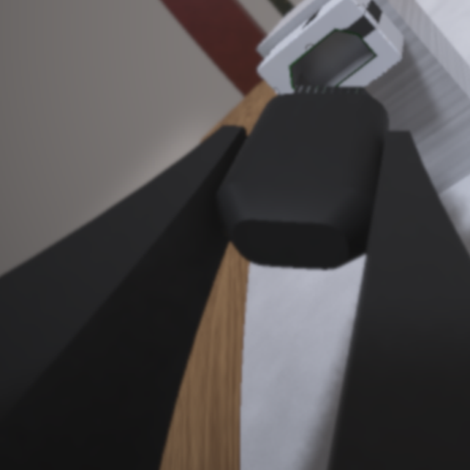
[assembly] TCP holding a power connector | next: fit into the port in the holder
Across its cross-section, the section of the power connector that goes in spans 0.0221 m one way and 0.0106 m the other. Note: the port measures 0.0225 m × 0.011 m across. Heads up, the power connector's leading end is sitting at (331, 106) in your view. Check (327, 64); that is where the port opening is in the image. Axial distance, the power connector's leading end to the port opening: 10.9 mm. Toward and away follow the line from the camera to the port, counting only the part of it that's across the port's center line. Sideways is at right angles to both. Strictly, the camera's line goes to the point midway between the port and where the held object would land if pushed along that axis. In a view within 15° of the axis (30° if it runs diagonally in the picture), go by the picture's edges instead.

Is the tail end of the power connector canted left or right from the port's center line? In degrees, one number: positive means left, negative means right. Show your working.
Tip at (331, 106)
30 mm back along its center line: (309, 179)
If it were straight, that would be at (305, 178)
The difference has a component of 3.5 px right
At about 5.41 px/mm, that's 3.5 / 5.41 = 0.6 mm
Its tail end leans asin(0.6 / 30) = 1° that way, so its tip points left
Final answer: -1
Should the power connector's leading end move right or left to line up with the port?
left
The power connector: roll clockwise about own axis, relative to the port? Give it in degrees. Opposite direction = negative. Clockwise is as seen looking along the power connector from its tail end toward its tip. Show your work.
Across its tip, its midline runs from (286, 105) to (378, 106)
Matched to the port, that would run from (299, 130) to (366, 79)
So it's rolled about 38° clockwise
Final answer: +38
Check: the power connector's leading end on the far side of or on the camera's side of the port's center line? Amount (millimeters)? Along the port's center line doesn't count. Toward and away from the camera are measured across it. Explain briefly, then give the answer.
Tip at (331, 106), port at (327, 64)
Gap along the axis ≈ 10.9 mm
Pushed straight in, it lands at (338, 87)
Its miss has a component of 15.6 px away from the camera
Scale that way ≈ 3.55 px/mm
Offset = 15.6 / 3.55 = 4.4 mm
Final answer: far side, 4.4 mm
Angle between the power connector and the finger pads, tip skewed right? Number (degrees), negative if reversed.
-1
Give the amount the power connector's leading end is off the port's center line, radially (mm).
6.6 mm
